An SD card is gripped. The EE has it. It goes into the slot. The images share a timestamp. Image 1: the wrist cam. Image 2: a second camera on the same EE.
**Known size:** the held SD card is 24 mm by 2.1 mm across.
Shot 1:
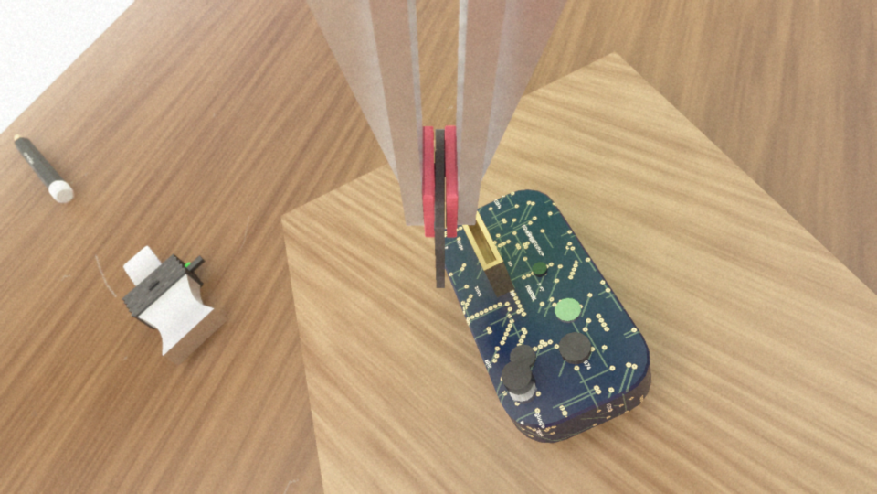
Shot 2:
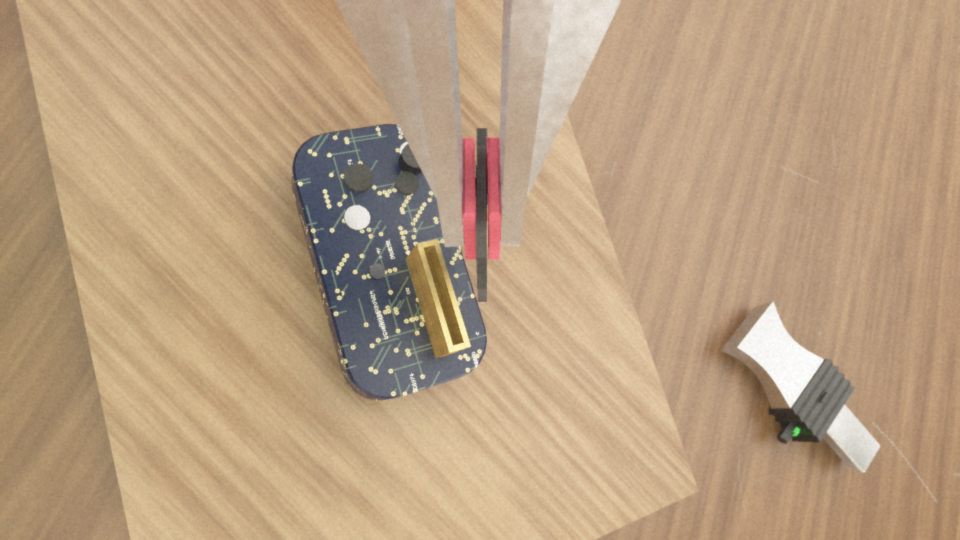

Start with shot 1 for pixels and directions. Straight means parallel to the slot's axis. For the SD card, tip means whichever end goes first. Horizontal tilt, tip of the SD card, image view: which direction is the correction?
Right

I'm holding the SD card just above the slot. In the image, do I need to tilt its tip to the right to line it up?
Yes

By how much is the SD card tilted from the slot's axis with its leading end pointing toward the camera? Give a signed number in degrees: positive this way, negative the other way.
-17

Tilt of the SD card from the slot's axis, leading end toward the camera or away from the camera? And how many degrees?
17° away

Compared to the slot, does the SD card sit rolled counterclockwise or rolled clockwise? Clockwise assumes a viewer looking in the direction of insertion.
Clockwise

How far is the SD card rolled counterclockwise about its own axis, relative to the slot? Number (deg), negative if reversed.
-20

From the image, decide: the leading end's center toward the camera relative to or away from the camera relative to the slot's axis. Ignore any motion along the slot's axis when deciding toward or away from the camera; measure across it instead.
Toward

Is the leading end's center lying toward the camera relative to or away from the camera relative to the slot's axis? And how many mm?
5.5 mm toward
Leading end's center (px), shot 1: (440, 244)
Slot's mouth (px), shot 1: (475, 229)
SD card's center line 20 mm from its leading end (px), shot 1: (440, 205)
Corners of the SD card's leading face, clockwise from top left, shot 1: (437, 204), (445, 204), (444, 288), (436, 288)
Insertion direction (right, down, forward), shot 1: [0.32, 0.57, 0.75]
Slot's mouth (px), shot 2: (443, 294)
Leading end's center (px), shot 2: (482, 255)
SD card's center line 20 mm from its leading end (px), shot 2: (482, 211)
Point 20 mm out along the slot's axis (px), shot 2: (467, 276)
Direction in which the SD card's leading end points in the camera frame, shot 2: [0.01, 0.43, 0.90]
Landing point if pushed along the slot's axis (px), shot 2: (473, 262)
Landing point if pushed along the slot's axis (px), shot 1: (449, 260)
